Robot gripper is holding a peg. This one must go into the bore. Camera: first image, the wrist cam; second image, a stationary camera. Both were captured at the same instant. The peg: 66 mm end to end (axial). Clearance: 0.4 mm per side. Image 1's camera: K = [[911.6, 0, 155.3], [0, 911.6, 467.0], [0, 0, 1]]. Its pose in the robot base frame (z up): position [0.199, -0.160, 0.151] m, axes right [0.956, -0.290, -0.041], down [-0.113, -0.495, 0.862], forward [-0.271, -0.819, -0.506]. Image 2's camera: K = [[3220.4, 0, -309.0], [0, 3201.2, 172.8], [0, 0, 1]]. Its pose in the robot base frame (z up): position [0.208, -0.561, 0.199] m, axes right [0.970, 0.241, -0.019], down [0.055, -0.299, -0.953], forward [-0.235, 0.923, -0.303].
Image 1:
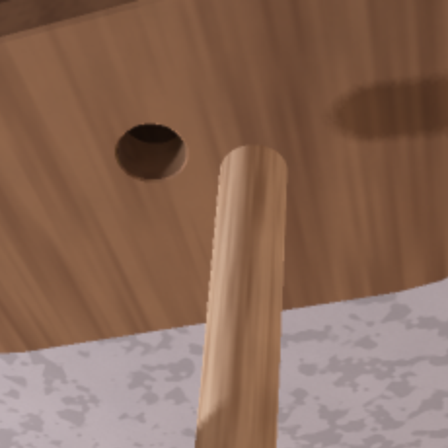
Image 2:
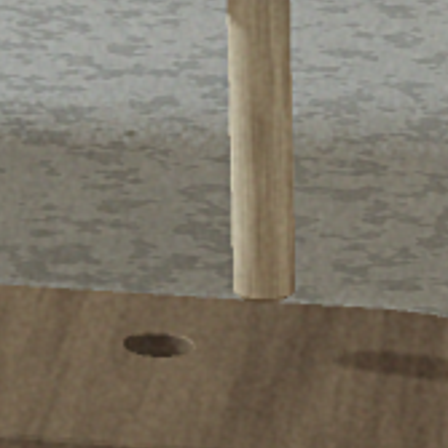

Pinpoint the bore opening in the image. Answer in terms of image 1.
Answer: (151, 153)

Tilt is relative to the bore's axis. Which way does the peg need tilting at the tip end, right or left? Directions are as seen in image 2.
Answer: Left

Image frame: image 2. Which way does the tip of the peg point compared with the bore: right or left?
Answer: Right

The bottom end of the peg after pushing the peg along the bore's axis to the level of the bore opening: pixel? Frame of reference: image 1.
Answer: (253, 125)

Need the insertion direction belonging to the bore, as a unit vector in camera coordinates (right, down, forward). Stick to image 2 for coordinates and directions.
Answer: [0.02, 0.95, 0.30]

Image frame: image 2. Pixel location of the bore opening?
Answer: (158, 344)

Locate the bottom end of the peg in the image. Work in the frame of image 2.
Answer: (264, 294)

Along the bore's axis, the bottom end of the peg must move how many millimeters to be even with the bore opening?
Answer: 6.4 mm

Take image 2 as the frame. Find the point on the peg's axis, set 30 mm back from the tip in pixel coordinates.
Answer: (259, 30)

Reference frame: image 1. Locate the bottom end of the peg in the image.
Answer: (253, 167)

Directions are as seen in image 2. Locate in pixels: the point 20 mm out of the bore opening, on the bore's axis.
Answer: (163, 173)

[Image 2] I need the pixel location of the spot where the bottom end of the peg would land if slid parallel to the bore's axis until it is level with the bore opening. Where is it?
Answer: (262, 348)

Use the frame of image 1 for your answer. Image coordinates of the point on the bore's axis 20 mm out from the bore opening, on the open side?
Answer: (142, 295)

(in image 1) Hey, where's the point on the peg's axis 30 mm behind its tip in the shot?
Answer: (237, 415)

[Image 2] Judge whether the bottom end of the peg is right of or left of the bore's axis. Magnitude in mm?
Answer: Right, 11.3 mm

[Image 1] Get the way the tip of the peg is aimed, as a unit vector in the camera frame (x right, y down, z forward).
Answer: [0.10, -0.86, 0.50]

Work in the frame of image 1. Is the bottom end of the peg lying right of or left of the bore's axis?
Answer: Right

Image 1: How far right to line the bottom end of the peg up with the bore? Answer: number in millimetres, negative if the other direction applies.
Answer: -10.7
